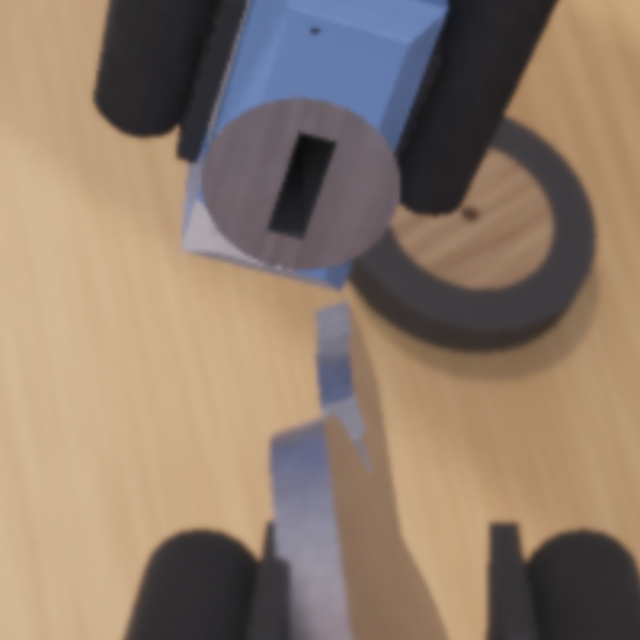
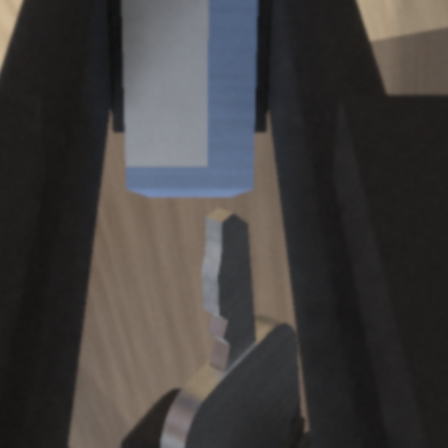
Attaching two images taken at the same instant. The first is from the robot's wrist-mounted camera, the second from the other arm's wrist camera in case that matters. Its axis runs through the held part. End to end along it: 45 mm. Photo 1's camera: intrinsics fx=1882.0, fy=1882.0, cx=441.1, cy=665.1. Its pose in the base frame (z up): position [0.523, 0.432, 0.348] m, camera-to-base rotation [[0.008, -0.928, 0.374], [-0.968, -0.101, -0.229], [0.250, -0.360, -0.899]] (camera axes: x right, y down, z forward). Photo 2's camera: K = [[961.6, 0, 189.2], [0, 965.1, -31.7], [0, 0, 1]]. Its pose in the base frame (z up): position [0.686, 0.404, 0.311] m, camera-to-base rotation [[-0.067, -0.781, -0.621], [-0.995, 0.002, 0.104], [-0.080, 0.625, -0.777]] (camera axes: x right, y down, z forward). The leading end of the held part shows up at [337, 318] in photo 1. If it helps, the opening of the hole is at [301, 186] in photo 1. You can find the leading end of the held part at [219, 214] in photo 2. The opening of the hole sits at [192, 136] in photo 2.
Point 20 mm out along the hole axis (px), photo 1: [300, 364]
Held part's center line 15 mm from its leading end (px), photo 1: [358, 469]
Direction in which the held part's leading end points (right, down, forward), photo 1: [-0.12, -0.75, 0.65]
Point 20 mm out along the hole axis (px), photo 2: [192, 288]
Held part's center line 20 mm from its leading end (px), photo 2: [230, 355]
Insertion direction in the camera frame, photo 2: [0.00, -0.95, -0.31]
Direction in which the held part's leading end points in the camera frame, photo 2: [-0.08, -0.95, -0.31]
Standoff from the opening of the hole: 11.3 mm
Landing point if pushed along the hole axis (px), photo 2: [220, 128]
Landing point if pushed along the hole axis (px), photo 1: [335, 222]

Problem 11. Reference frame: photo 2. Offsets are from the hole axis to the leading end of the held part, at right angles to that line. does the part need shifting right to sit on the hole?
no

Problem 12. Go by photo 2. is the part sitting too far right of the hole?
yes

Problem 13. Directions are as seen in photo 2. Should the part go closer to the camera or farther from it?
Closer

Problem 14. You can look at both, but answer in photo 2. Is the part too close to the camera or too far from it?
Too far

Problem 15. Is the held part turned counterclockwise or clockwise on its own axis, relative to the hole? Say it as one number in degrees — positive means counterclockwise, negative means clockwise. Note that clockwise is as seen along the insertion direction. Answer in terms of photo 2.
38.2

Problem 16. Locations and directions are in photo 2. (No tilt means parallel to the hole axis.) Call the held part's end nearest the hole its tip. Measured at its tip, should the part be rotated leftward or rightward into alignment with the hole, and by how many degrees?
Rightward, 4.6°

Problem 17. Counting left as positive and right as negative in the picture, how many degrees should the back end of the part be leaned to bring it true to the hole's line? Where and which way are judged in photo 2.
4.6°
